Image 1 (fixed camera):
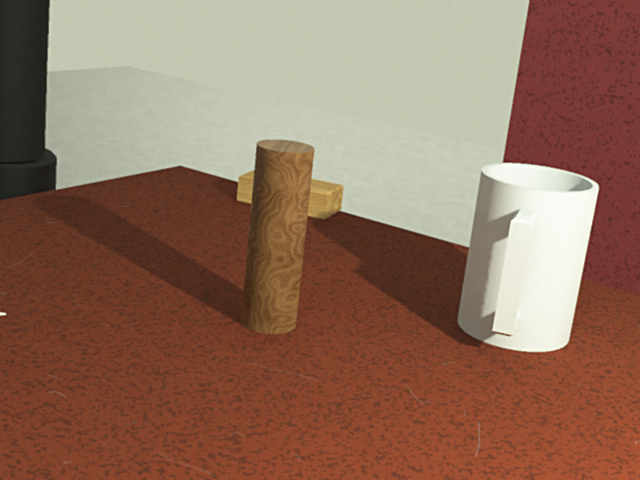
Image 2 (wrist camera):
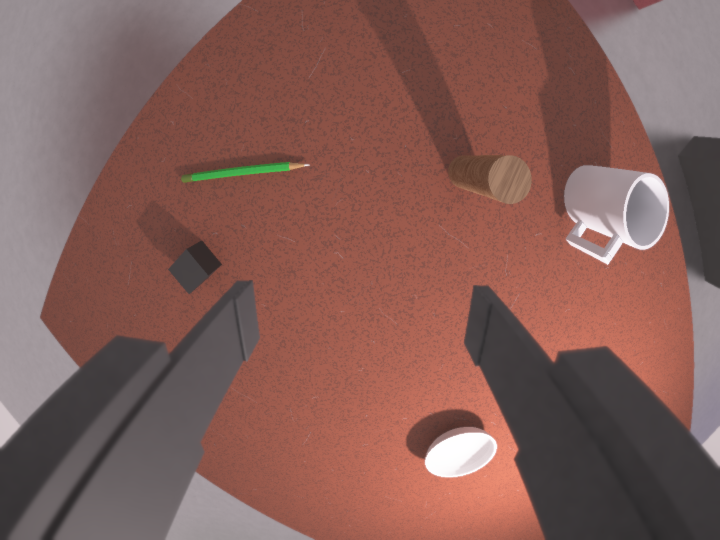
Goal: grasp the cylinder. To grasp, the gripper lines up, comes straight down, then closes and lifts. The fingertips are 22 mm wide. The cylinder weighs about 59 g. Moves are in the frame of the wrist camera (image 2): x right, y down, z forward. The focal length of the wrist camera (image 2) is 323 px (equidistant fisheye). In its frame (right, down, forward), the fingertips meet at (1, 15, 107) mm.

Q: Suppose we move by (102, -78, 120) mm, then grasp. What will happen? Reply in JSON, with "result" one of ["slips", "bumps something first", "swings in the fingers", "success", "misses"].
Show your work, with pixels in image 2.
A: Open fingertips: (449, 183) and (534, 191)
Their height above the table: 84 mm
Way in: clear.
The fingers overlap it by 27 mm from their tips.
Width at the pads: 33 mm
Once gripped, the pads press on it head-on.
Weight: about 59 g
Center of mass: (483, 175), 8 mm horizontally from the middle of where it's gripped
The pads can hold that.
Answer: {"result": "success"}

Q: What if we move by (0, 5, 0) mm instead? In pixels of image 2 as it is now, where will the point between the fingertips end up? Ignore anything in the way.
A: (362, 329)

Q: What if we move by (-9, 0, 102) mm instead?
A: (346, 292)

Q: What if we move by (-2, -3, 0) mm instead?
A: (357, 303)

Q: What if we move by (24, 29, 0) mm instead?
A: (431, 393)

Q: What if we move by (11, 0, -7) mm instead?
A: (398, 317)

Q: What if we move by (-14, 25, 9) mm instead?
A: (323, 375)

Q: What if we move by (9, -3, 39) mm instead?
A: (380, 294)

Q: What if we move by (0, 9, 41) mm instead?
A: (361, 321)
